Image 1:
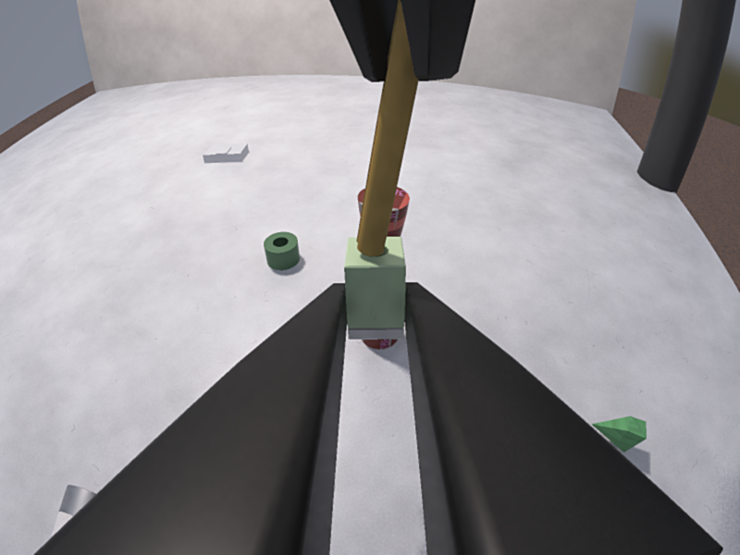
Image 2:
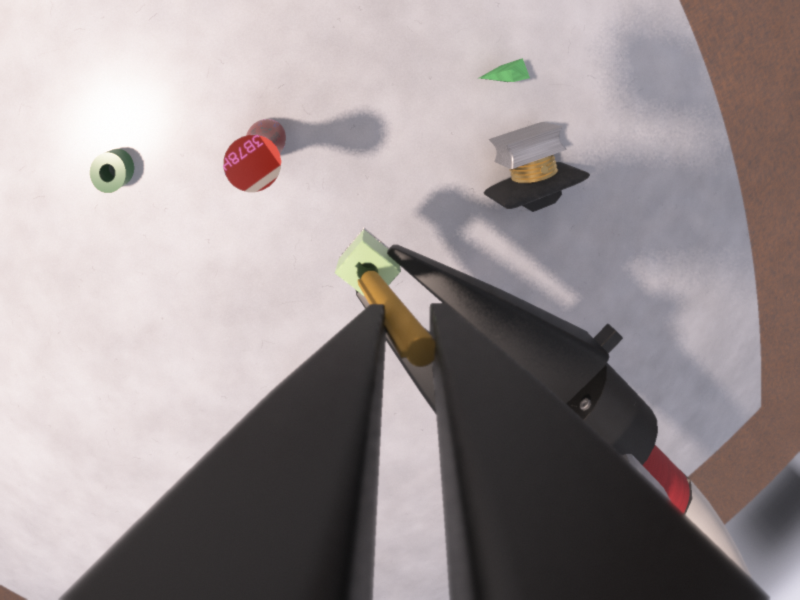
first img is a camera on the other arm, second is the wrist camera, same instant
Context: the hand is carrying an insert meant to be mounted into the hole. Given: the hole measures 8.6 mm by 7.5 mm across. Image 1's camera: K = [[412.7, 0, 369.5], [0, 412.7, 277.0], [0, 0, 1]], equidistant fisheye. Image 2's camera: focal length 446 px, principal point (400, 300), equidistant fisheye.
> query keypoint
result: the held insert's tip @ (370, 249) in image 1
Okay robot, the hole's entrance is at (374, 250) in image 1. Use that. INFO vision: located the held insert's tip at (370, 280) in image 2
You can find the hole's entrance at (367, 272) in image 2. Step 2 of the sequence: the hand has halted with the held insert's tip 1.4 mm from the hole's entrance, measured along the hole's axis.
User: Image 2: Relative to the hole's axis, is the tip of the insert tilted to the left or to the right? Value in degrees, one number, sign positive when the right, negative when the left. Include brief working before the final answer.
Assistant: Tip at (370, 280)
50 mm back along its center line: (404, 326)
If it were straight, that would be at (368, 343)
The difference has a component of 34.5 px to the right
At about 4.05 px/mm, that's 34.5 / 4.05 = 8.5 mm
Its rear end leans asin(8.5 / 50) = 10° that way, so its tip points to the left
So: -10

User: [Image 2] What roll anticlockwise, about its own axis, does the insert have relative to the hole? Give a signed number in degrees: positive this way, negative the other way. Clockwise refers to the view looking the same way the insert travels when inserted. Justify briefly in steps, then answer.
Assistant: Across its tip, its midline runs from (359, 281) to (382, 279)
Matched to the hole, that would run from (361, 273) to (379, 287)
So it's rolled about 42° anticlockwise
So: 42

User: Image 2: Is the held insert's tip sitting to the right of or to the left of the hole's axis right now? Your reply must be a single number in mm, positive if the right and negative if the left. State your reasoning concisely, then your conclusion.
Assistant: Tip at (370, 280), hole at (367, 272)
Gap along the axis ≈ 1.4 mm
Pushed straight in, it lands at (370, 279)
Its miss has a component of 3.4 px to the right
Scale that way ≈ 2.83 px/mm
Offset = 3.4 / 2.83 = 1.2 mm
So: 1.2

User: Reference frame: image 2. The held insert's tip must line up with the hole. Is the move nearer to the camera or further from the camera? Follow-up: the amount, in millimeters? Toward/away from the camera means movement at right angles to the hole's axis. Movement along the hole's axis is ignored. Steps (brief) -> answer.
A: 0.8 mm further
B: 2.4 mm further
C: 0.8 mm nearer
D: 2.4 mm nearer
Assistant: Image 2: tip at (370, 280), hole at (367, 272)
Image 1: tip at (370, 249), hole at (374, 250)
Let g be the gap along the axis, d the offset away from image 2's camera, and s the offset to the right in image 2
s ≈ 1.2 mm
In image 2 it looks 2.7 mm out along the axis: 0.3 g + 0.96 d - 0.01 s = 2.7
In image 1 it looks 0.2 mm out along the axis: 0.89 g - 0.27 d - 0.36 s = 0.2
Solving: g = 1.4 mm, d = 2.4 mm
So: D

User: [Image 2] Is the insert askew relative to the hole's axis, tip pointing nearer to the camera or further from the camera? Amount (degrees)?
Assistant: 5° further

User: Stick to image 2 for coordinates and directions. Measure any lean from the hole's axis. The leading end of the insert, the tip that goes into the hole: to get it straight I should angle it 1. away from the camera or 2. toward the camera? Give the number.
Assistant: 2
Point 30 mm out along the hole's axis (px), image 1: (373, 139)
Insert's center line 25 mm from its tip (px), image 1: (387, 159)
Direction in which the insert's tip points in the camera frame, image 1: [-0.16, 0.81, 0.57]
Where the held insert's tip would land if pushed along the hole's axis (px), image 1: (370, 254)
